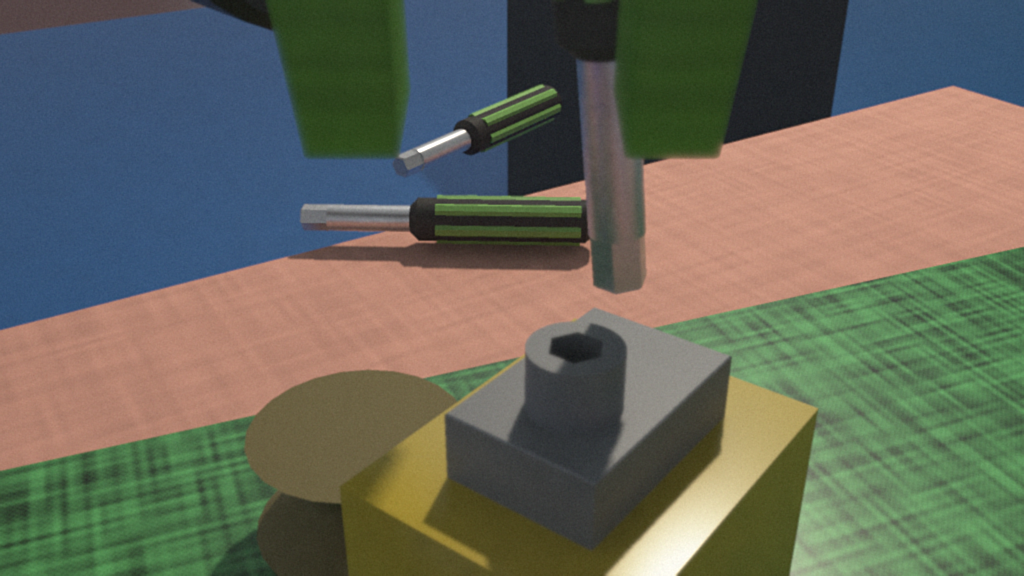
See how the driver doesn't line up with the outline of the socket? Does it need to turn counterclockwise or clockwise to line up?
counterclockwise

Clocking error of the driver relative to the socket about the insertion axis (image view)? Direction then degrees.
CW 8 deg

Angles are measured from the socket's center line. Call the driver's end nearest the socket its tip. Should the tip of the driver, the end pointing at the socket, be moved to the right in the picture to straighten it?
No

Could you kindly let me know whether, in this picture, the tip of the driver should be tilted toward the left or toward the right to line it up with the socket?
The tip should be tilted toward the left.

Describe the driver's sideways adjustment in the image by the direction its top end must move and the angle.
Right, 6°

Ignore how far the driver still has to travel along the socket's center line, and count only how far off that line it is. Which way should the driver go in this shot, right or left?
It should go left.

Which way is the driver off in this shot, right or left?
It's off to the right.

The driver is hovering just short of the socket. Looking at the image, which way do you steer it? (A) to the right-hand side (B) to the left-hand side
B

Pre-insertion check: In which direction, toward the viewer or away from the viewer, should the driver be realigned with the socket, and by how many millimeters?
Toward the viewer, 11.4 mm
